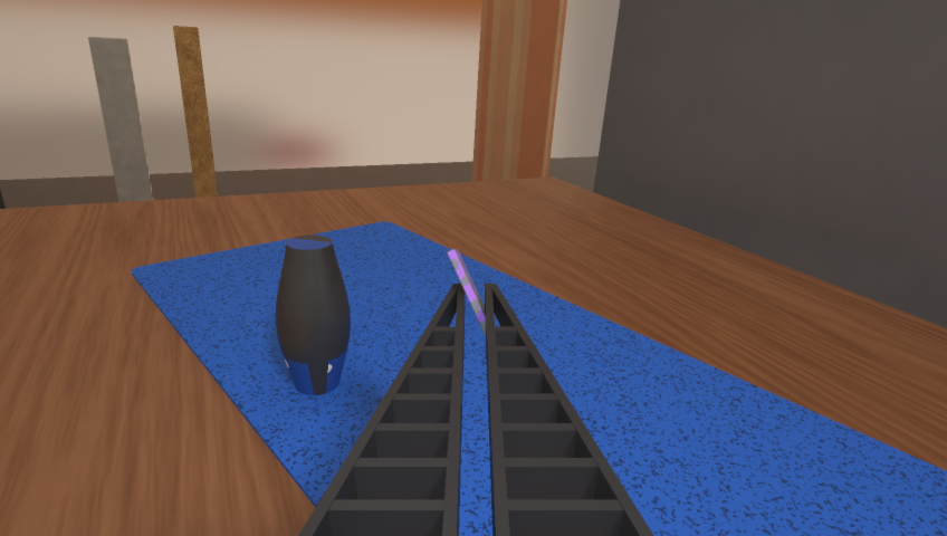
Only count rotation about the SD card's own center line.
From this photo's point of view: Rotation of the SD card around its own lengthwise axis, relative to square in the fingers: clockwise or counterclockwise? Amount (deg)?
25° counterclockwise
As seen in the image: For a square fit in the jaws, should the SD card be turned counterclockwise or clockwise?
Clockwise
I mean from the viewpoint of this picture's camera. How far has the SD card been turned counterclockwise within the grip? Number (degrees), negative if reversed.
+25
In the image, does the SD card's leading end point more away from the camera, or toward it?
Away
